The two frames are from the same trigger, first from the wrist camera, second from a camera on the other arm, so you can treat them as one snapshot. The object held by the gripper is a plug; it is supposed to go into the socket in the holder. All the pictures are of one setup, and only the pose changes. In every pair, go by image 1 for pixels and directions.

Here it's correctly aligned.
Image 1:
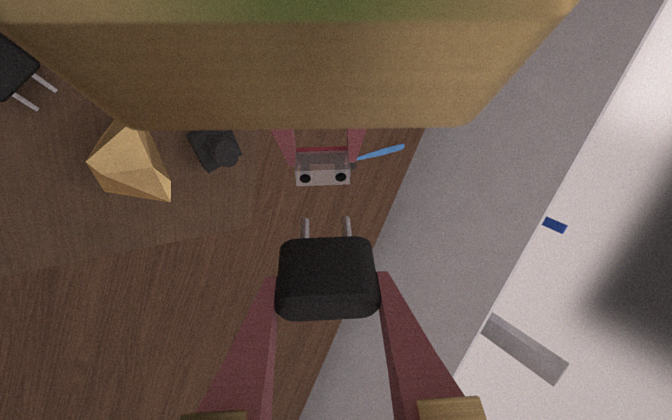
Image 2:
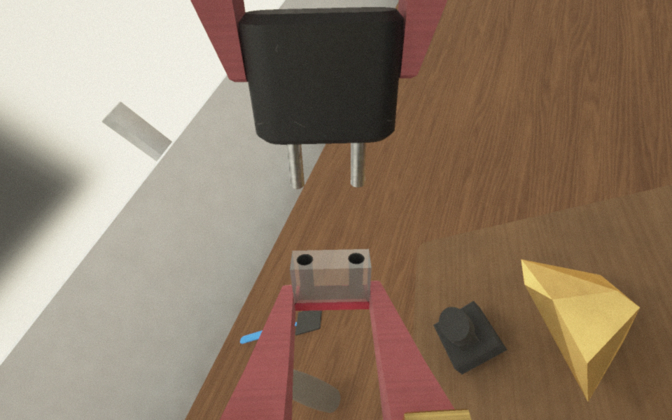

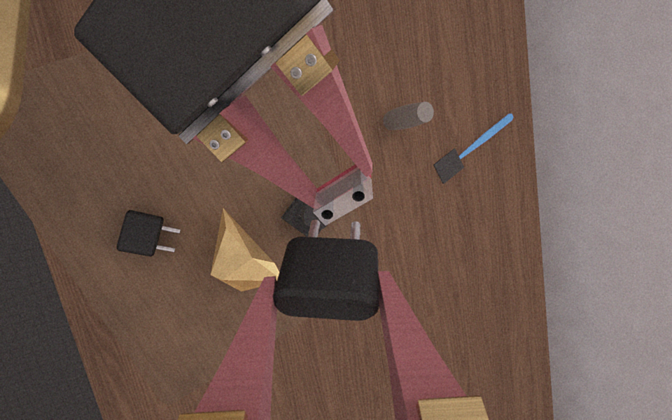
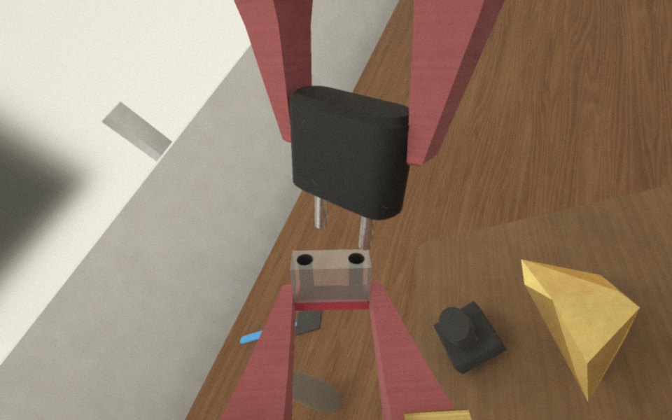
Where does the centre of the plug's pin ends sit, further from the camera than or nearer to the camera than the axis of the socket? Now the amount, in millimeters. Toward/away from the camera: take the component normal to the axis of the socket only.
3.4 mm further
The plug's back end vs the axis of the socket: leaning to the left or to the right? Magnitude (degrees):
2° left
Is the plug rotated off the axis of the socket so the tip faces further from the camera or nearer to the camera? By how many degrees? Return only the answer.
2° nearer
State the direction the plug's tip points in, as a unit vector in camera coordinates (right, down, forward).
[0.08, -0.61, 0.79]
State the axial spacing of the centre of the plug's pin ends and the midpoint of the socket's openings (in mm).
10.0
